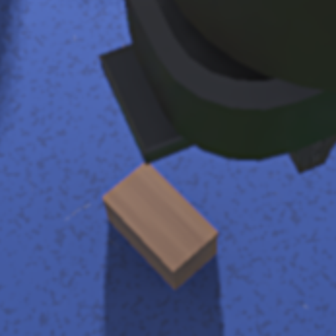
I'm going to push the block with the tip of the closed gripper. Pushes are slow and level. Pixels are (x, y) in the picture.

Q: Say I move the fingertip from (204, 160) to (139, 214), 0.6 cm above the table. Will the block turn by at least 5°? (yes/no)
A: yes
